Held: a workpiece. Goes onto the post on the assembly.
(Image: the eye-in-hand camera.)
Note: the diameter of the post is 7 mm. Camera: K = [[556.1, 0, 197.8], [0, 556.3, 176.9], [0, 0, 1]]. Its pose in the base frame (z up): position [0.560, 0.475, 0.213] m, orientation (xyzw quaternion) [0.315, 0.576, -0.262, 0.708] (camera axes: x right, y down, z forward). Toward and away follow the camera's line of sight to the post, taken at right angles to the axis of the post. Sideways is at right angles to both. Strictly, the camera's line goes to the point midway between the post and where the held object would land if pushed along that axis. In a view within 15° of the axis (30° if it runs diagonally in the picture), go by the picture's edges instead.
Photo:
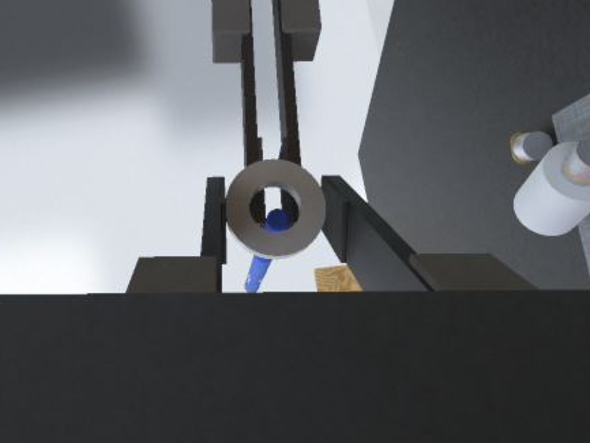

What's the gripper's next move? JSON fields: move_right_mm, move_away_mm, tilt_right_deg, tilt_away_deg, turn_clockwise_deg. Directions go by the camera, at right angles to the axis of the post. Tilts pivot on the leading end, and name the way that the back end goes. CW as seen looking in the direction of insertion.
{"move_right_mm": 2.1, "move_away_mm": -1.1, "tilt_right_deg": 0, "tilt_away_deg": 0, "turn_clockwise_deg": 0}

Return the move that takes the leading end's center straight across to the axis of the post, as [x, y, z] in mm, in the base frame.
[1.1, 1.6, -1.3]

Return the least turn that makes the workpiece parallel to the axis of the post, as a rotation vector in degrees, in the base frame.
[0, 0, 0]
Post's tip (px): (278, 218)
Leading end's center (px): (273, 211)
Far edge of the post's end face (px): (280, 211)
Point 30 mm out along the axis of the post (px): (289, 190)
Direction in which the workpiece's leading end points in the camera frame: [0.04, 0.31, 0.95]
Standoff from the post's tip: 2.3 mm
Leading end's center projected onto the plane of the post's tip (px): (272, 213)
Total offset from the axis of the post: 2.4 mm
